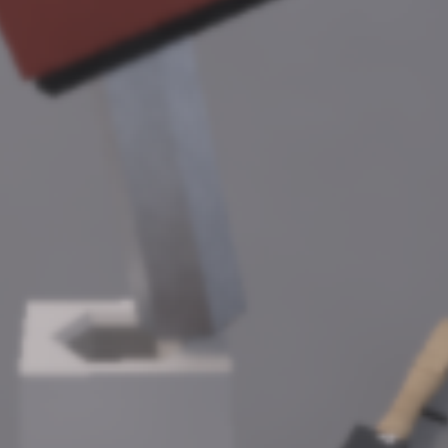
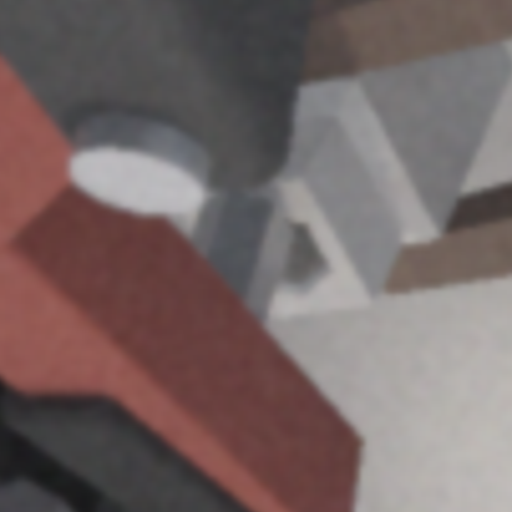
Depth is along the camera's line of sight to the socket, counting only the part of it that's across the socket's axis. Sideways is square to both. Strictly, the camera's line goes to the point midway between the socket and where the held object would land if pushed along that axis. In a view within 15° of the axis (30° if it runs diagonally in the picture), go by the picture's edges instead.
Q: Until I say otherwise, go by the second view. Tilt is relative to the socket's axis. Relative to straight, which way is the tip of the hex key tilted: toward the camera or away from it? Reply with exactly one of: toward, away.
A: toward
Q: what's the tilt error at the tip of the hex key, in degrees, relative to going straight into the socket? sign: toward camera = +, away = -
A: +8°
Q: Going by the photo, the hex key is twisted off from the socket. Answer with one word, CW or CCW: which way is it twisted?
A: CW
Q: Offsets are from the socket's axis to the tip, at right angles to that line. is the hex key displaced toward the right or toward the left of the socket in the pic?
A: toward the left
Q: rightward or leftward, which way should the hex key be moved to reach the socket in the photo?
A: rightward
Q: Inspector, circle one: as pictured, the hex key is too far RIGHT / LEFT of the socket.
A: Left
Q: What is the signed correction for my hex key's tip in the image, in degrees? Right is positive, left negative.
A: 8°
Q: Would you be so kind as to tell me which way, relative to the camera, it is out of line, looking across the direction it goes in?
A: Toward the camera
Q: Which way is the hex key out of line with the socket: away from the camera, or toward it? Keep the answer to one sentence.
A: It is out of line toward the camera.
